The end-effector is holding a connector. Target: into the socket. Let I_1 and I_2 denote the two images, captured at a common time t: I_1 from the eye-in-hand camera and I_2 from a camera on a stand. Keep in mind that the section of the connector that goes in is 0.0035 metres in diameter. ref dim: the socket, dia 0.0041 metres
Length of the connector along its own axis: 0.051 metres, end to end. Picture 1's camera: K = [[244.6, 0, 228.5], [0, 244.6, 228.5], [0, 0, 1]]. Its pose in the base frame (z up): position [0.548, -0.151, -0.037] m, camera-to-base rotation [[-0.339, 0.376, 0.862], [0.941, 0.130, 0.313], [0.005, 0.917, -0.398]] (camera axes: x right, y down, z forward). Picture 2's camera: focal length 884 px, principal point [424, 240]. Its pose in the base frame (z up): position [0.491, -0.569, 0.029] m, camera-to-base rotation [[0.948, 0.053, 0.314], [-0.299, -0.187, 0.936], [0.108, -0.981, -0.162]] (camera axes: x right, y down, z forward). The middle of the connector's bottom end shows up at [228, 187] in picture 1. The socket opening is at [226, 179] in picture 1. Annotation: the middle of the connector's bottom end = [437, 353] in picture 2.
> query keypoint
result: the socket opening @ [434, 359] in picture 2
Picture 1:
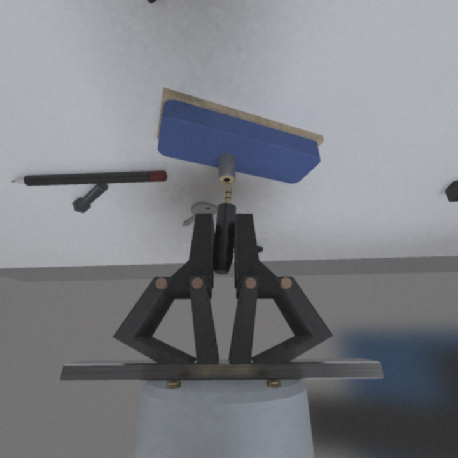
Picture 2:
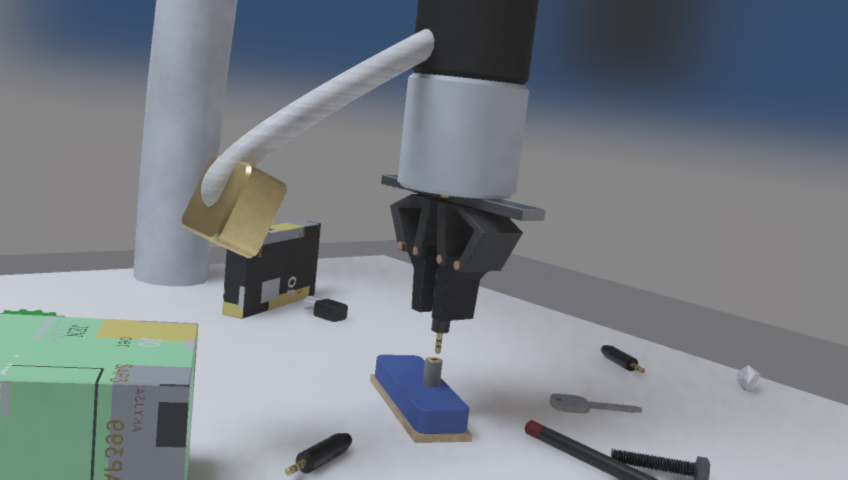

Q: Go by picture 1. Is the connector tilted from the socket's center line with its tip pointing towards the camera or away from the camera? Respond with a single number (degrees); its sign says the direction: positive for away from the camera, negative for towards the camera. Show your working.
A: Tip at [228, 187]
50 mm back along its center line: [221, 270]
If it were straight, that would be at [229, 272]
The difference has a component of 1.5 px towards the camera
At about 0.48 px/mm, that's 1.5 / 0.48 = 3.1 mm
Its tail end leans asin(3.1 / 50) = 4° that way, so its tip points away from the camera
Answer: 4

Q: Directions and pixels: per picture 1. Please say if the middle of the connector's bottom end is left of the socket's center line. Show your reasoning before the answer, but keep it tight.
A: Tip at [228, 187], socket at [226, 179]
Gap along the axis ≈ 3.1 mm
Pushed straight in, it lands at [228, 182]
Its miss has a component of 1.9 px right
Scale that way ≈ 1.73 px/mm
Offset = 1.9 / 1.73 = 1.1 mm
Answer: No

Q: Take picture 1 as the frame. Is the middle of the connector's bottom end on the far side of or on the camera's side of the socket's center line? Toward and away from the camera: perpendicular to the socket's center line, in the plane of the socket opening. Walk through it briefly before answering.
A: Picture 1: tip at [228, 187], socket at [226, 179]
Picture 2: tip at [437, 353], socket at [434, 359]
Let g be the gap along the axis, d the offset away from picture 1's camera, and s the offset to the right in picture 1
s ≈ 1.1 mm
In picture 1 it looks 4.2 mm out along the axis: 0.82 g + 0.57 d = 4.2
In picture 2 it looks 1.6 mm across the axis (right is positive): 0.77 d - 0.64 s = 1.6
Solving: g = 3.0 mm, d = 3.0 mm
Answer: Far side
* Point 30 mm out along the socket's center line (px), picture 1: [226, 227]
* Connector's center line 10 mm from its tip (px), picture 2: [439, 336]
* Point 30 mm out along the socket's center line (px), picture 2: [439, 308]
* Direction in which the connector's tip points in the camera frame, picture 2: [-0.10, 0.96, 0.26]
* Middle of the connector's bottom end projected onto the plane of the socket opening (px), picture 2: [437, 358]

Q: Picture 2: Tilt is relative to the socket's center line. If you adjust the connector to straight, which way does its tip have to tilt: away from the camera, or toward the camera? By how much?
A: Toward the camera, 6 degrees
